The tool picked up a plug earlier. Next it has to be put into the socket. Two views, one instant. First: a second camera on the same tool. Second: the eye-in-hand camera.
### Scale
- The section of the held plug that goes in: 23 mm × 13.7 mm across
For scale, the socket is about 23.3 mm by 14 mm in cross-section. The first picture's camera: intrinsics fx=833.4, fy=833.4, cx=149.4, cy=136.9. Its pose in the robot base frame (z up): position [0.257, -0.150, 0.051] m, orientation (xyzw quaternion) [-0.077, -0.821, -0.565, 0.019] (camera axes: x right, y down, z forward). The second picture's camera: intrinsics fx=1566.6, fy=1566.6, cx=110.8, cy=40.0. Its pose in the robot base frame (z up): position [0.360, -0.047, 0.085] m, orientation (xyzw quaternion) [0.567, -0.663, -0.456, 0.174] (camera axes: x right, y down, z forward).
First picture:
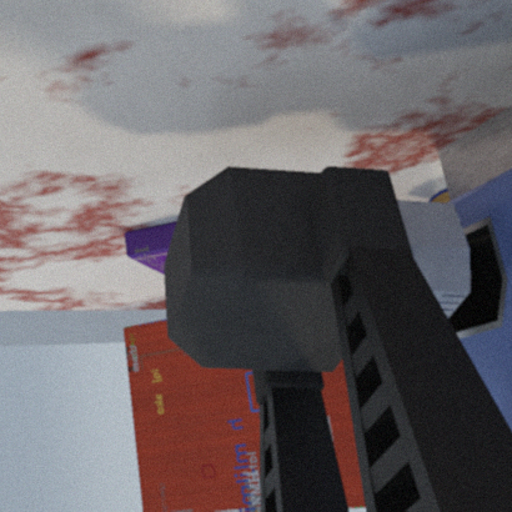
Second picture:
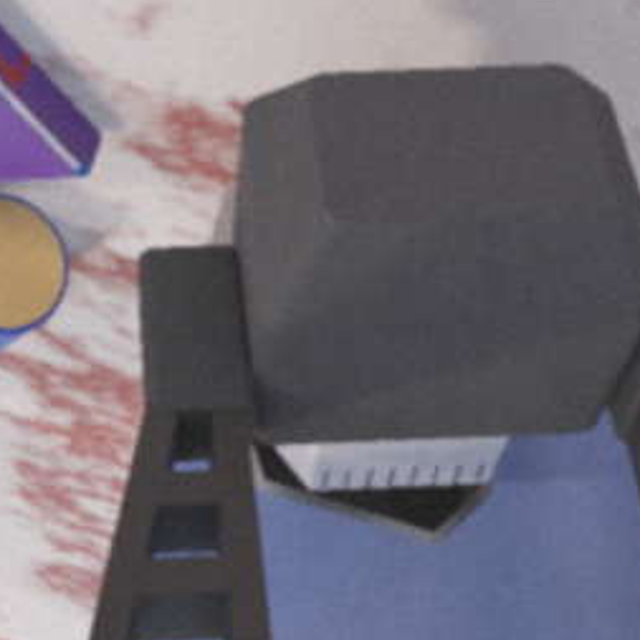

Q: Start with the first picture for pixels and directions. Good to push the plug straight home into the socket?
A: No. Swing the plug's back end 6 degrees toward the bottom of the picture and 8 degrees nearer to the camera, pivoting on its tip. Roll it 19 degrees clockwise, as seen from its back end. Shift the plug 1 mm toward the bottom of the picture and 1 mm further from the camera. Then slide it straight in.
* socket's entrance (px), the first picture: [454, 286]
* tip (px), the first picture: [436, 281]
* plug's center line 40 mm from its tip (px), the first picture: [191, 268]
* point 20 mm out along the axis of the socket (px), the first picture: [345, 294]
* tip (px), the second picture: [387, 417]
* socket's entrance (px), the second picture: [363, 435]
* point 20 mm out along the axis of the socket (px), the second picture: [410, 360]
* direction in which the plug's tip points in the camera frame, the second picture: [0.01, 0.66, 0.75]
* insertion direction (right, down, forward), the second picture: [-0.06, 0.53, 0.85]
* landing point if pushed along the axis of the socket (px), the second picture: [378, 431]
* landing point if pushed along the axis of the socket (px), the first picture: [457, 279]
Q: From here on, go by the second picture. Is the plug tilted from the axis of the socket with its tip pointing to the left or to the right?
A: right
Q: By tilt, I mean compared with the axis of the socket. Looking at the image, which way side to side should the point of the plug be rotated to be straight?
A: Left
